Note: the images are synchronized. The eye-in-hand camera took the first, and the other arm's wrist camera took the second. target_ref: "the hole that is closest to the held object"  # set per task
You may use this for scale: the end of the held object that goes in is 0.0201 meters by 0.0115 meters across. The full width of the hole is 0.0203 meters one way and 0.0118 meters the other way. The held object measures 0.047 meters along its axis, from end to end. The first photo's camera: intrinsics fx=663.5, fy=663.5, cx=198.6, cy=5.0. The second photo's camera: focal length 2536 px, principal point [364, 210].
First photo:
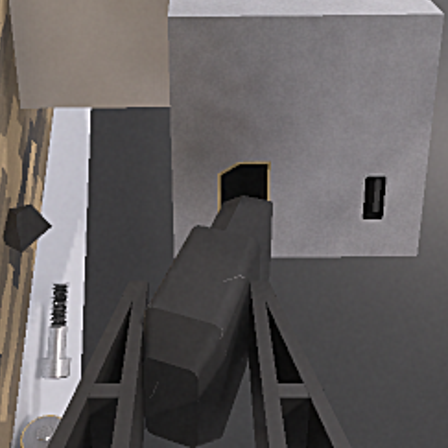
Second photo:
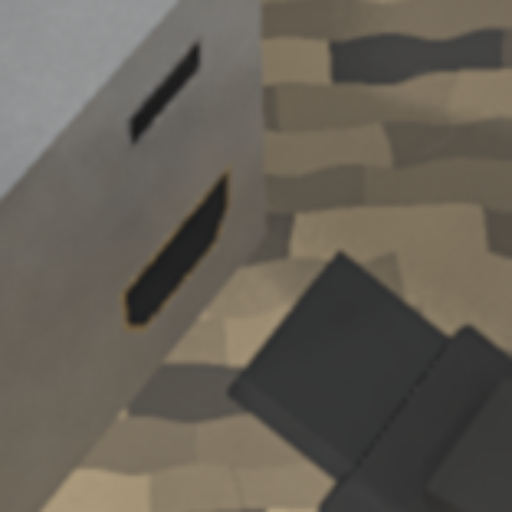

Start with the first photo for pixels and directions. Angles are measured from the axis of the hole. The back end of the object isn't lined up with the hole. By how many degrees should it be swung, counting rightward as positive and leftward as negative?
+19.7°
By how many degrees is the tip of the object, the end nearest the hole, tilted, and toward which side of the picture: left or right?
19.7° to the right
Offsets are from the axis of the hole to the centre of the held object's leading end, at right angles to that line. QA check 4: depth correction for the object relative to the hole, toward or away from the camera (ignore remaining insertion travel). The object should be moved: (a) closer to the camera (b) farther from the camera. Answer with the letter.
b
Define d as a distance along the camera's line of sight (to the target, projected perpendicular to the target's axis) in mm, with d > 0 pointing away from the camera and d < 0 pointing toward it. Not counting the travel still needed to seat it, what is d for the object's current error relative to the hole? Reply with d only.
-1.3
